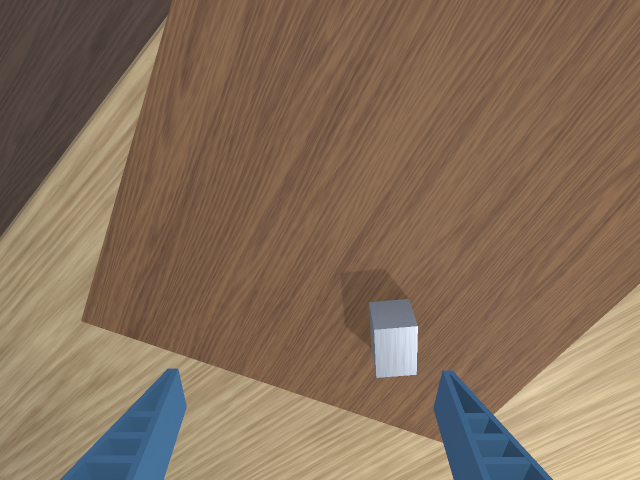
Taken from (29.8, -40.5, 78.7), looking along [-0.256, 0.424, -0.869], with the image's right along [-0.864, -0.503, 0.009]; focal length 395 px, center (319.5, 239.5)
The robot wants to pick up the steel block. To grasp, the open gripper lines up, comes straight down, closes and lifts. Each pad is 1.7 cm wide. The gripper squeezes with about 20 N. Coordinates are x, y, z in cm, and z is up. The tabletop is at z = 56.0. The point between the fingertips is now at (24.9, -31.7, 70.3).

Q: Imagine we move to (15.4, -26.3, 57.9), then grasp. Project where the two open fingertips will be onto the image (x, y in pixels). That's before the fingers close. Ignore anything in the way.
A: (336, 333) and (448, 334)

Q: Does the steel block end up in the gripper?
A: Yes
